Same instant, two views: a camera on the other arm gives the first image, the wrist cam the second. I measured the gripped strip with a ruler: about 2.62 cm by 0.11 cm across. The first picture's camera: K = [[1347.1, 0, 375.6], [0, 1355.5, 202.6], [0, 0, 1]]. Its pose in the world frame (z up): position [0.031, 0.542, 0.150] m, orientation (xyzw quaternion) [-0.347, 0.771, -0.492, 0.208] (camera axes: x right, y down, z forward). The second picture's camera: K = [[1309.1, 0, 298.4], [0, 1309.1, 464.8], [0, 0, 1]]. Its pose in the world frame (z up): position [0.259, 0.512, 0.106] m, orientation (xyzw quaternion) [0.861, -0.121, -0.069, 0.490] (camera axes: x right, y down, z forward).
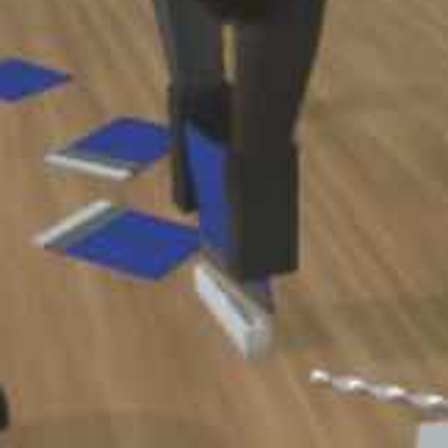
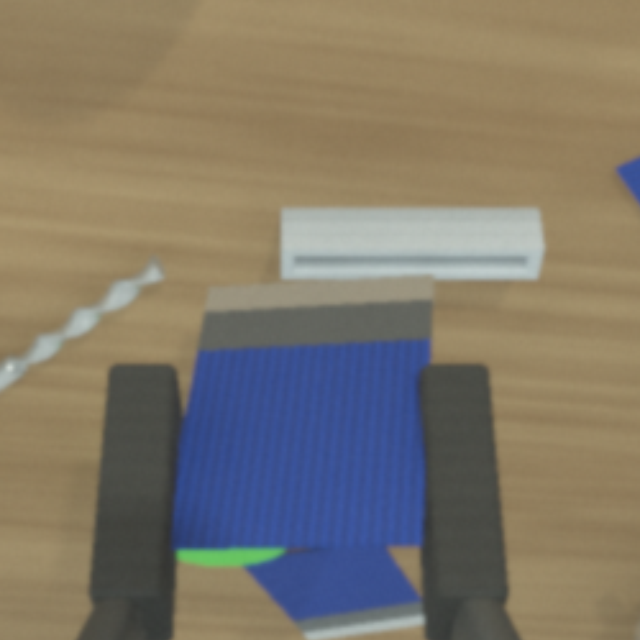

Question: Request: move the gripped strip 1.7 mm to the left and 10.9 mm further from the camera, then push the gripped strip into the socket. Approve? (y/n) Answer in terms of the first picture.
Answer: No. Swing the gripped strip's rear end 5° to the right and 8° further from the camera, pivoting on its leading end. Twist it 10° clockwise, as seen from its rear end. Then make that move, and slide it straight in.
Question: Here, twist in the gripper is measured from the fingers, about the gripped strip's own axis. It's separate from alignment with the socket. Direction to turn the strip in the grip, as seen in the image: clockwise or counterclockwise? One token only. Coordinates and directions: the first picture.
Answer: clockwise
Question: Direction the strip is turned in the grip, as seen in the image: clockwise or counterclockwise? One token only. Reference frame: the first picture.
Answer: counterclockwise
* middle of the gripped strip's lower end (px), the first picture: (239, 300)
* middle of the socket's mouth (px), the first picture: (231, 294)
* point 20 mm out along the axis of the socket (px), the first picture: (228, 210)
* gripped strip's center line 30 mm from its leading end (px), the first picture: (223, 178)
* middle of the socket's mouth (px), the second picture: (410, 264)
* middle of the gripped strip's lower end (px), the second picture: (320, 284)
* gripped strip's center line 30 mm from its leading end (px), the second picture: (295, 491)
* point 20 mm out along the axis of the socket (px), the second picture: (418, 405)
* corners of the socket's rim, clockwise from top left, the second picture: (294, 258), (528, 258), (525, 271), (294, 271)
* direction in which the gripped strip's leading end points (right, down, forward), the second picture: [0.09, -0.78, 0.61]
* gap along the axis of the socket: 4.6 mm
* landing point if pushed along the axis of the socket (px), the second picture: (319, 253)
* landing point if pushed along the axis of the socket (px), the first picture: (240, 320)
